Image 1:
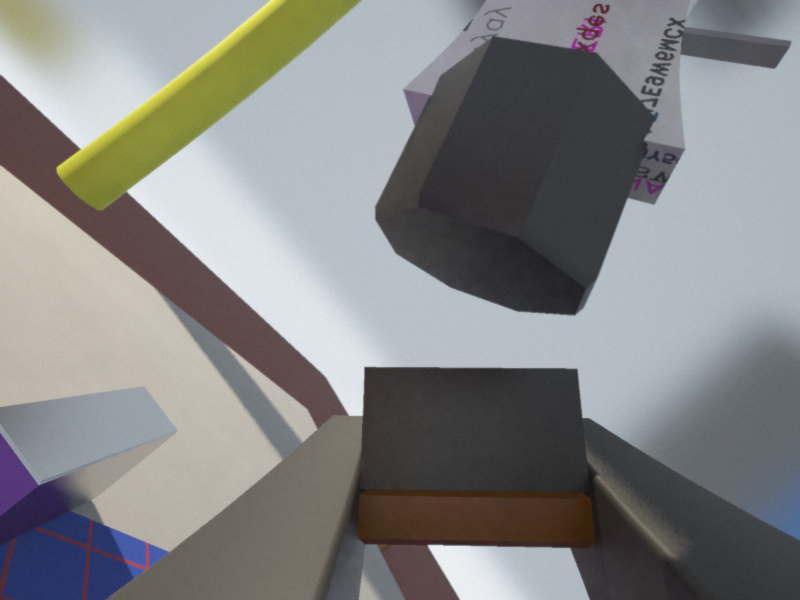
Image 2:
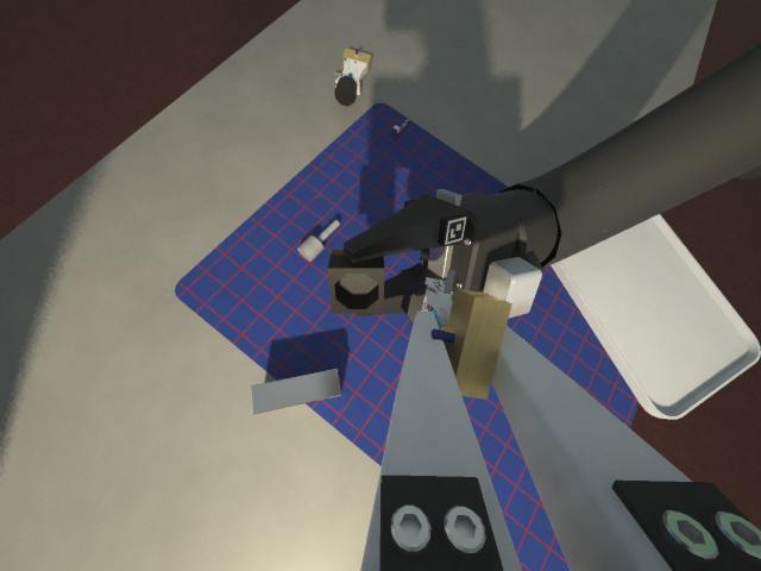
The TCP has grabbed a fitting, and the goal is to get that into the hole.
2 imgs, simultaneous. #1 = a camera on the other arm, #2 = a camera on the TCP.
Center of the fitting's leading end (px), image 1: (476, 268)
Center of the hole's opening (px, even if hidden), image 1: (459, 381)
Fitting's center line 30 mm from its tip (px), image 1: (570, 50)
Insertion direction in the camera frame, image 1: [-0.01, 0.95, -0.30]
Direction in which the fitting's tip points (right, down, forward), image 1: [-0.41, 0.89, -0.19]
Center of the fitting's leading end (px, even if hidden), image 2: (422, 301)
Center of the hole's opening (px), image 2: (356, 292)
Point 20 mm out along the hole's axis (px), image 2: (355, 313)
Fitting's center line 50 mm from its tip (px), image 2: (454, 327)
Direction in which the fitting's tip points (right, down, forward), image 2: [-0.11, -0.16, 0.98]
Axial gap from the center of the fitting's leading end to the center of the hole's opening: 7.4 mm
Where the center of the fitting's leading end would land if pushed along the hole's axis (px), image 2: (420, 294)
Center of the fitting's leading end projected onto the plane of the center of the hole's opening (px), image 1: (478, 334)
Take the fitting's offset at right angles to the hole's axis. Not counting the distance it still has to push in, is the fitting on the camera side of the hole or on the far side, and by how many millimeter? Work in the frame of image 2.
On the far side, 5.8 mm.
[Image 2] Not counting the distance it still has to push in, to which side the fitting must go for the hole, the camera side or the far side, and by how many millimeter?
To the camera side, 5.8 mm.
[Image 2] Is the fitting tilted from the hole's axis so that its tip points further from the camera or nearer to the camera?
Further
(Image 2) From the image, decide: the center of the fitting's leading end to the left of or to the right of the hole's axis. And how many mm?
Right, 36.8 mm
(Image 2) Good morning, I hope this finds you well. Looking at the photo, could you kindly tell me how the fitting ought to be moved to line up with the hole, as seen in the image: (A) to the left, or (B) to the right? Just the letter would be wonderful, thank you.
A
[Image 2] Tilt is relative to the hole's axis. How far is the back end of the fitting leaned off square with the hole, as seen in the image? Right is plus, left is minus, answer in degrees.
7.1°
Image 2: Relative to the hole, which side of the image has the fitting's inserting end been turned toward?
Left
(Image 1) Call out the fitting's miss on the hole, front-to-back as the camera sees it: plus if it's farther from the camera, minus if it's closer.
-37.1 mm
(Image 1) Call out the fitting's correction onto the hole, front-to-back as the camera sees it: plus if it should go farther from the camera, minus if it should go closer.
+37.1 mm
